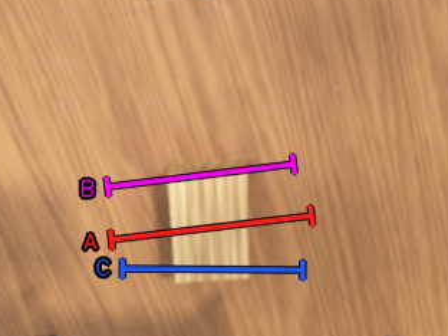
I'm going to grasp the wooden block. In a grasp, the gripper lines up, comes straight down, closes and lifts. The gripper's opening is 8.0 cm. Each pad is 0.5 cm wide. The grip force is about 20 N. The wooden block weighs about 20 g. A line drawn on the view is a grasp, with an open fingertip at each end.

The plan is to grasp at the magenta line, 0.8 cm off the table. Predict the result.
It's held firmly, and lifts cleanly.
